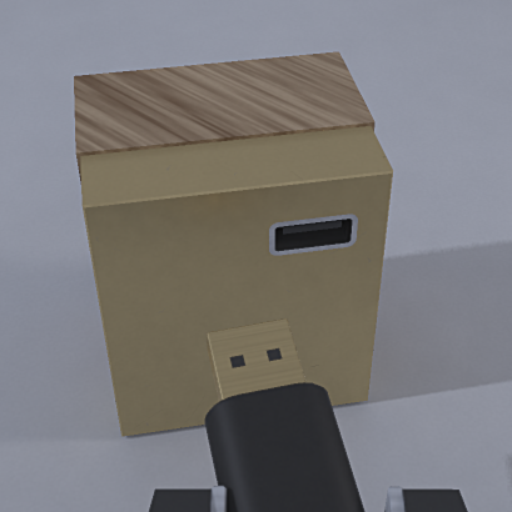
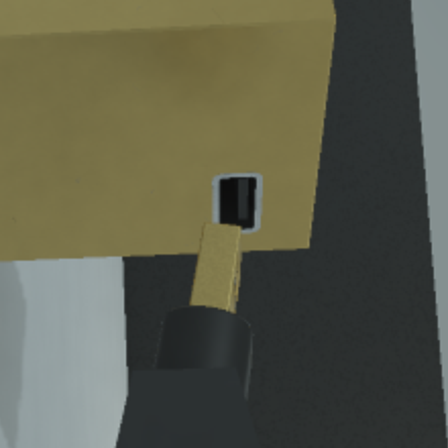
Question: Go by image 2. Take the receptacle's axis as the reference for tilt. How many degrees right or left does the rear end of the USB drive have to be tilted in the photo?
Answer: 11.7° right.

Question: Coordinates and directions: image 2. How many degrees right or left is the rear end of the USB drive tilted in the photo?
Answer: 11.7° left.

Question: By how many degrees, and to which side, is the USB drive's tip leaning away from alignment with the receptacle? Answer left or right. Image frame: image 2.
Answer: 11.7 degrees, right

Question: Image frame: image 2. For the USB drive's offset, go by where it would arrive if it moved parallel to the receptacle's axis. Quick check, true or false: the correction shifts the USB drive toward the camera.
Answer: False

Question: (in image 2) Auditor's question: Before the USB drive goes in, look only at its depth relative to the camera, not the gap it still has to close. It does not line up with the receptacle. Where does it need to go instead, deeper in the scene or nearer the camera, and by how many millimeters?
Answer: Deeper in the scene, 13.7 mm

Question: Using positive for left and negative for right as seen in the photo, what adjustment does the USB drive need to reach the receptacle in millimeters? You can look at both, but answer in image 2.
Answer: -2.3 mm

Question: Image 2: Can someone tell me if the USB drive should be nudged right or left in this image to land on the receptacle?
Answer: It should be nudged right.

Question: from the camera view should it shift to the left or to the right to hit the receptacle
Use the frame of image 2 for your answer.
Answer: to the right

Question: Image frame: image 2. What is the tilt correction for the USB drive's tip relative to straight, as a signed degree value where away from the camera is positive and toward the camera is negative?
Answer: +2.6°

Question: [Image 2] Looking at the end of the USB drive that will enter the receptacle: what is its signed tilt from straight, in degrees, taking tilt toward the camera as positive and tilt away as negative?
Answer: 2.6°

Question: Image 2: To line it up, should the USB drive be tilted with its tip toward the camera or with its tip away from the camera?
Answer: Tilt it 2.6° with its tip away from the camera.
